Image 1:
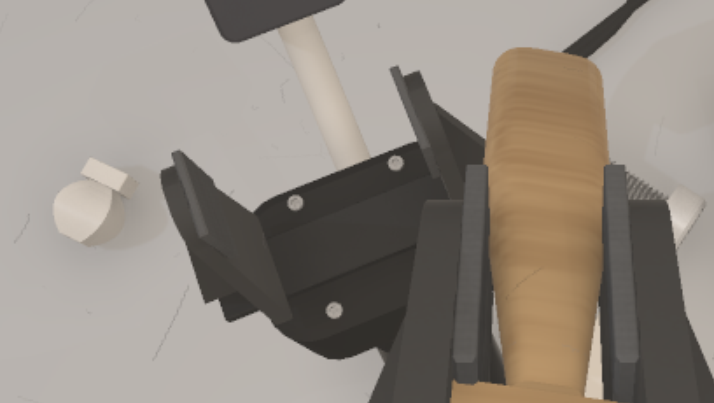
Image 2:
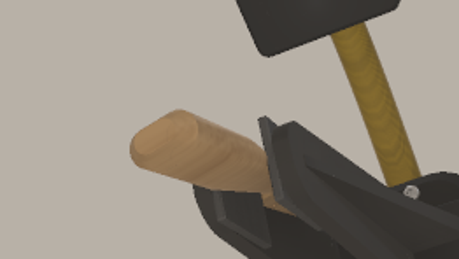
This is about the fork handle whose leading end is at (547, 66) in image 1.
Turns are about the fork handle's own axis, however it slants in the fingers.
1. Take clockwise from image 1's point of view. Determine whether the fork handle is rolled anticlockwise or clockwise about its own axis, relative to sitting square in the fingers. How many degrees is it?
11° clockwise
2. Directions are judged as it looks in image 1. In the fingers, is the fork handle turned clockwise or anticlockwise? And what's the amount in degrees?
11° clockwise
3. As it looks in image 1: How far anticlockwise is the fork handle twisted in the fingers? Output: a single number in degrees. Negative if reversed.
-11
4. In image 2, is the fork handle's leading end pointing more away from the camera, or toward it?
toward
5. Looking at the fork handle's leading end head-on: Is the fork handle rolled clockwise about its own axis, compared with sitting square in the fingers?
no
